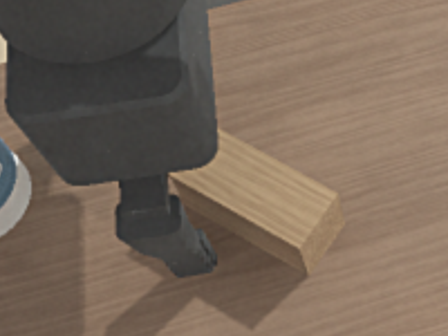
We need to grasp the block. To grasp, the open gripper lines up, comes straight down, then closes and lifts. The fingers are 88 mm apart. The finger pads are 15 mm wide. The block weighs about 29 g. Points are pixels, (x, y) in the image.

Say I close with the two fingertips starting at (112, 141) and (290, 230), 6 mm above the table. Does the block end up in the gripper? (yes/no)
no
